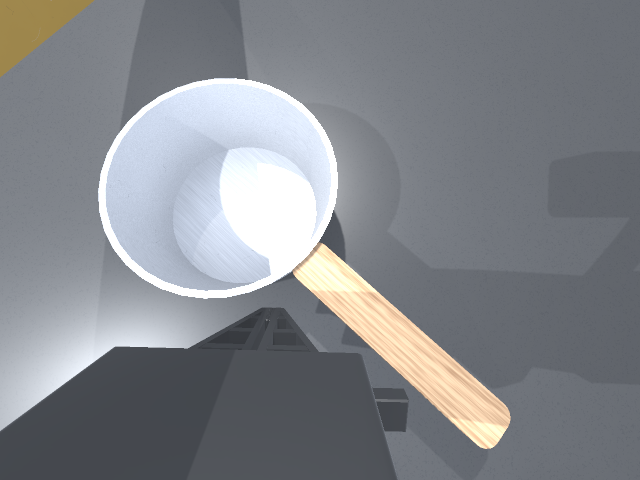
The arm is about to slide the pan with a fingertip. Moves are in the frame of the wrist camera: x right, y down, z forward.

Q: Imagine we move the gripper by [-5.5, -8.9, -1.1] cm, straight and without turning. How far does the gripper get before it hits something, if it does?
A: About 1.2 cm

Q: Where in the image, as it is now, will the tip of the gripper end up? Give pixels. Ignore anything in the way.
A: [156, 145]
